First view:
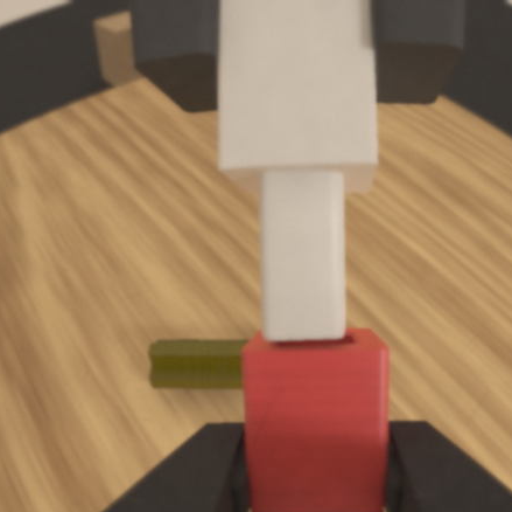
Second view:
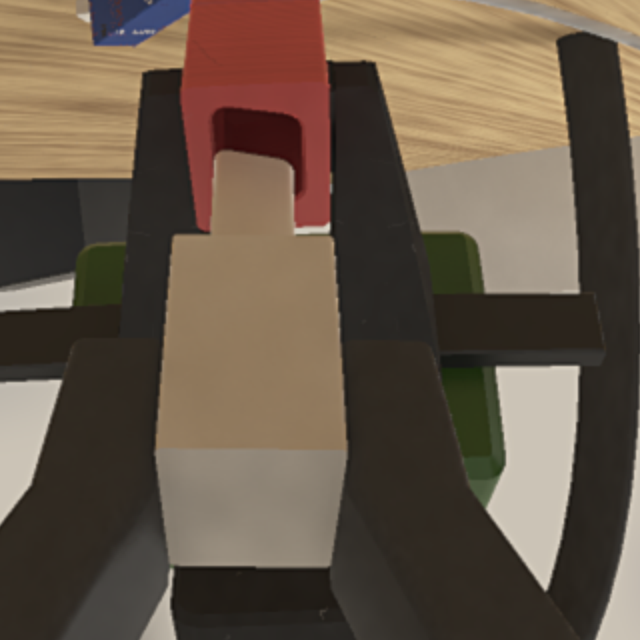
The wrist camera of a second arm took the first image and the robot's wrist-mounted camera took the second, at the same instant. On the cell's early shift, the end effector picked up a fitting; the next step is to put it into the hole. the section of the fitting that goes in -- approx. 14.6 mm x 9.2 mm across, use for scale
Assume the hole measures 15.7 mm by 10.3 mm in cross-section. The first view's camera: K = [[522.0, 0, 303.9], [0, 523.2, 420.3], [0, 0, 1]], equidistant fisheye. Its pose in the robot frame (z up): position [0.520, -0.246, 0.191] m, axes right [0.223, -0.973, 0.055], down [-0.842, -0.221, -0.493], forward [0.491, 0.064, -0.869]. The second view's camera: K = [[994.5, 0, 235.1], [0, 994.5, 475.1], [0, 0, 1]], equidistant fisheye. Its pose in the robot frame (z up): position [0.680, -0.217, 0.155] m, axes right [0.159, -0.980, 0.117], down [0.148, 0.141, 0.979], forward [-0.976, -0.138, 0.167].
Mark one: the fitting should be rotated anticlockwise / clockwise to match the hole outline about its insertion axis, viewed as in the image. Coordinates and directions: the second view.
anticlockwise
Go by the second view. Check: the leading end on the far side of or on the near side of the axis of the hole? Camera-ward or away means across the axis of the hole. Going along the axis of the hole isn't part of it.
far side
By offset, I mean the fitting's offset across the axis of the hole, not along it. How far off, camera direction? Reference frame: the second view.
5 mm too far from the camera.
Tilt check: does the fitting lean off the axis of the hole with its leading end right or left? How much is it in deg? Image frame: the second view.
0°
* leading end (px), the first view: [307, 332]
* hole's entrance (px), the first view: [315, 337]
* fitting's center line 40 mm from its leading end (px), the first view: [301, 24]
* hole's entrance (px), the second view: [259, 160]
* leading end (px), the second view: [253, 195]
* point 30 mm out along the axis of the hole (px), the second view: [259, 346]
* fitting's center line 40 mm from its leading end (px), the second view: [251, 465]
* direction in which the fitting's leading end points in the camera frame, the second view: [0.02, -0.83, 0.56]
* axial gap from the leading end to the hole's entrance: 1 mm
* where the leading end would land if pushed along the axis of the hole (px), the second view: [253, 189]
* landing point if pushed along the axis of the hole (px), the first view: [307, 342]
